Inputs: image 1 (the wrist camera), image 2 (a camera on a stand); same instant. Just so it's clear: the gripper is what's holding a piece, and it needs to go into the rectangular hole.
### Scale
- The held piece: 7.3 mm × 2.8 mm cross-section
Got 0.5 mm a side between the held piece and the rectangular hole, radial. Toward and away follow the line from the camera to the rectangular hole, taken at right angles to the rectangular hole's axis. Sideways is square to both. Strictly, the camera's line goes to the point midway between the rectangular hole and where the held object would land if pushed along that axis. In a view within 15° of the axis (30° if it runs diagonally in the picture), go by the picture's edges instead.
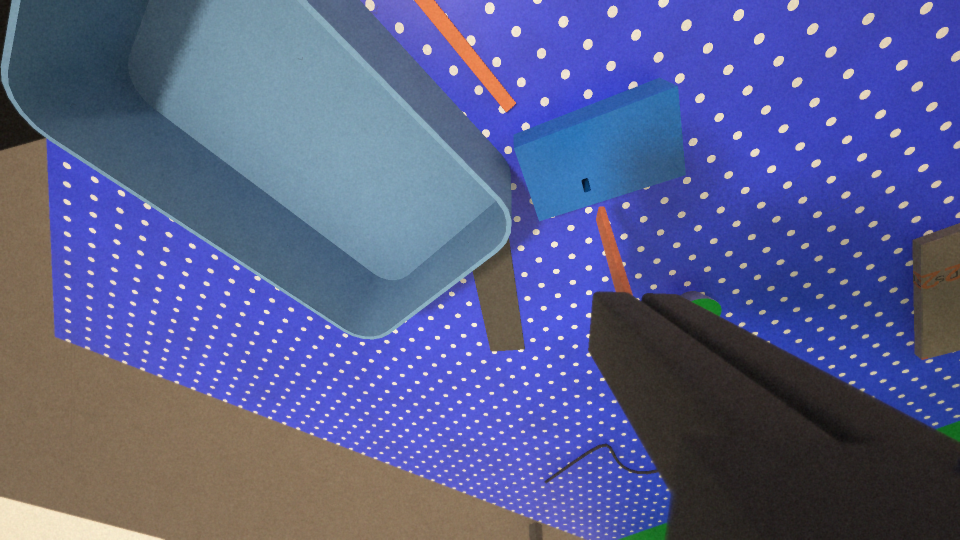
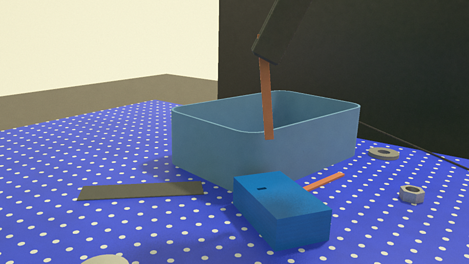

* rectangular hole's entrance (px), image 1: (586, 185)
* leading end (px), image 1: (600, 213)
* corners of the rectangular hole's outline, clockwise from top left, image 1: (581, 179), (587, 177), (591, 190), (584, 192)
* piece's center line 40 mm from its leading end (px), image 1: (617, 272)
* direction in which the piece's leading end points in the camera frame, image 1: [0.08, -0.67, 0.74]
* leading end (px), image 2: (269, 139)
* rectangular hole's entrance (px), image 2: (261, 188)
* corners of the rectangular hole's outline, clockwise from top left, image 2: (256, 188), (265, 187), (267, 188), (258, 190)
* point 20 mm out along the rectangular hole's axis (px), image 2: (262, 166)
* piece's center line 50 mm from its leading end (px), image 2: (265, 77)
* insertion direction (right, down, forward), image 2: [-0.03, 0.96, 0.28]
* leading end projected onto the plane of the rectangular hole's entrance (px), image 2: (266, 188)
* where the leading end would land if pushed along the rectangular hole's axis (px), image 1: (584, 178)

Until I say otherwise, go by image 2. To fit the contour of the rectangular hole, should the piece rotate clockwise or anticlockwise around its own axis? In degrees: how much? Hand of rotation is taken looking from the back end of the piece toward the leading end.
anticlockwise, 21.9°

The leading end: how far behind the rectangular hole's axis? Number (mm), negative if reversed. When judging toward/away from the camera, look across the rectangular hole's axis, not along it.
2

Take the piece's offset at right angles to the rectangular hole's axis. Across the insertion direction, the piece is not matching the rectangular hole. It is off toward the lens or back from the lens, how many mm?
Back from the lens, 2 mm.

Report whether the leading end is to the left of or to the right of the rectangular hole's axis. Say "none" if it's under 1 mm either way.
right

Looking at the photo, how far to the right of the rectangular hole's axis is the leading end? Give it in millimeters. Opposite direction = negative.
4

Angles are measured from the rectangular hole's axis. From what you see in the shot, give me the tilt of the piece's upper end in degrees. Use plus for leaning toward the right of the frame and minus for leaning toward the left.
-6.7°

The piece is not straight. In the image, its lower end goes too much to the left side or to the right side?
right

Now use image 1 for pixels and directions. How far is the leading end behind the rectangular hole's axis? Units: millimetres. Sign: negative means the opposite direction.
-4

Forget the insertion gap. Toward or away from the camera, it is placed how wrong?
Too much toward the camera
